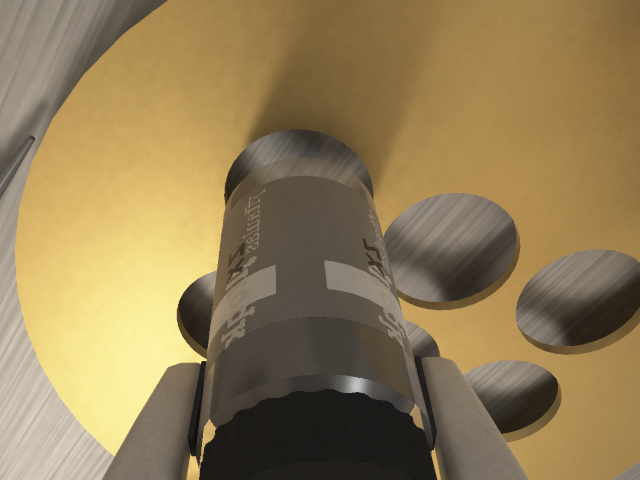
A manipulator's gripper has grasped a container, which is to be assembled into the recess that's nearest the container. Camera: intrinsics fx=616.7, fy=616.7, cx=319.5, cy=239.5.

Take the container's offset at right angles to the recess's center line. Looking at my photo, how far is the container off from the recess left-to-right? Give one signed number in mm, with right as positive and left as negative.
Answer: +1 mm
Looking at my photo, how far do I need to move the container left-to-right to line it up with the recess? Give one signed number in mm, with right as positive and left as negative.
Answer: -1 mm
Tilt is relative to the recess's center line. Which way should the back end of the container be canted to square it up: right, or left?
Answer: It should be canted left.
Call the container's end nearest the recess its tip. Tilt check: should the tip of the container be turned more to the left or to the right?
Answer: right
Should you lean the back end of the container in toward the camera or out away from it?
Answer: toward
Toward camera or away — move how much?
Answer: 1 mm toward the camera.
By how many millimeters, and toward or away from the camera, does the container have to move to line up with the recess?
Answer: 1 mm toward the camera.
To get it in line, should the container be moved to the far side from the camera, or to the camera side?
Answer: To the camera side, 1 mm.
